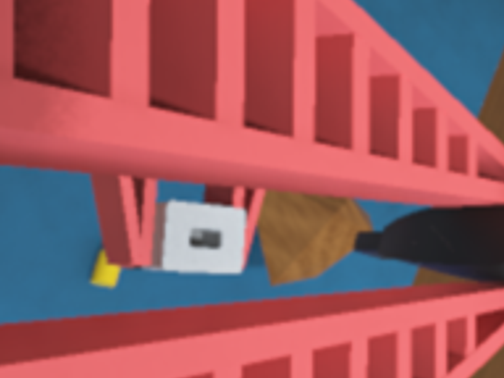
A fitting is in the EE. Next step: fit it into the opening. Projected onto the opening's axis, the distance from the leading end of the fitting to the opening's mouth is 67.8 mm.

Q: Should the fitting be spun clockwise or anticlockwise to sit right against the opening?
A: anticlockwise
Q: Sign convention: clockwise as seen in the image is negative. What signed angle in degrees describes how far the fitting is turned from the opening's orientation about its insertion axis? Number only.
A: -11
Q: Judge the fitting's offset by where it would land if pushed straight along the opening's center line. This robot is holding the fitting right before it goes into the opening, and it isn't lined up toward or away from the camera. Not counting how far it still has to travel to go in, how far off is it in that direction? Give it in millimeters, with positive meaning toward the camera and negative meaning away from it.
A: +4.2 mm
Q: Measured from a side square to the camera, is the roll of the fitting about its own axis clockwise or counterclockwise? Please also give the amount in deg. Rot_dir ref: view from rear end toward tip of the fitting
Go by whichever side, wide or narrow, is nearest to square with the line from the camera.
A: Clockwise, 15°
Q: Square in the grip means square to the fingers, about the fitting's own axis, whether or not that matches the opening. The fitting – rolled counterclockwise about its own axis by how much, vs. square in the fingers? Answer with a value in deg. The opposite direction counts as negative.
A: -15
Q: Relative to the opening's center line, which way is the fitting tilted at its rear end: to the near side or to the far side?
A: Near side
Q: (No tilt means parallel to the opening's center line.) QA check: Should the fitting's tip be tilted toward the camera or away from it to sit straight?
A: The tip should be tilted 7° toward the camera.
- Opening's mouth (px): (206, 238)
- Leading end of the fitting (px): (370, 245)
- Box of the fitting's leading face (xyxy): [351, 230, 388, 260]
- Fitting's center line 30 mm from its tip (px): (469, 246)
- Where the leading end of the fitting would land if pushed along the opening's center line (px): (188, 243)
